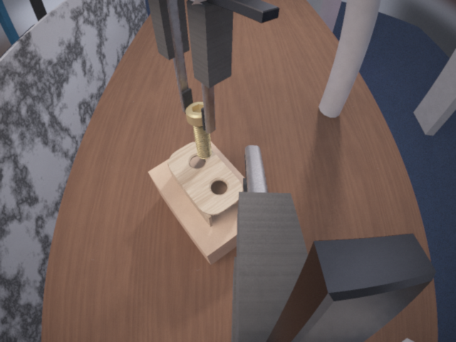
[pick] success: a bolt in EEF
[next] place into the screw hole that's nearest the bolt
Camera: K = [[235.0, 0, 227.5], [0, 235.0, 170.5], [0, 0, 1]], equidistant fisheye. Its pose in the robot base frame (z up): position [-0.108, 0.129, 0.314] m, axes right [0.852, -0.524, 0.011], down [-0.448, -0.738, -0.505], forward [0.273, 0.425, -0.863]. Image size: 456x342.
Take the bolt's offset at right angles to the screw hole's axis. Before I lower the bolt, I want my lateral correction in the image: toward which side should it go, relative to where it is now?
The left.

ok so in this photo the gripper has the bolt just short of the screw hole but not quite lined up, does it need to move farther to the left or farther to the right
farther to the left

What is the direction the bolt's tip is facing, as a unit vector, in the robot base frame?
[-0.06, -0.15, -0.99]

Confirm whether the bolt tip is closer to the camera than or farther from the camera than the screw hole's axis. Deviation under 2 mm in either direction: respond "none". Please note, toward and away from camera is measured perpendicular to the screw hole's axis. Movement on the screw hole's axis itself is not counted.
farther

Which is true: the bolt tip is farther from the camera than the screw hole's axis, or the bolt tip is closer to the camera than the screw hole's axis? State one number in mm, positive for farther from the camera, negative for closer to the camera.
+6.5

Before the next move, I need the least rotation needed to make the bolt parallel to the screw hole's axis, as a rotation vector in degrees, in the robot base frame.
[9, -4, 0]

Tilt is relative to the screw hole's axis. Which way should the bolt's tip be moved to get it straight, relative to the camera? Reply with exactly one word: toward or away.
away

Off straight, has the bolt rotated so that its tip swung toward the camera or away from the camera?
Toward the camera
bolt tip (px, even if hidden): (204, 154)
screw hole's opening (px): (197, 160)
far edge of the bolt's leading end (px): (203, 149)
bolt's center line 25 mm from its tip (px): (202, 136)
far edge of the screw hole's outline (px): (196, 154)
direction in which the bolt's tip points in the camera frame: [0.01, 0.64, 0.77]
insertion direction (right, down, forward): [-0.01, 0.50, 0.86]
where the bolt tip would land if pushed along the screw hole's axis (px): (204, 154)
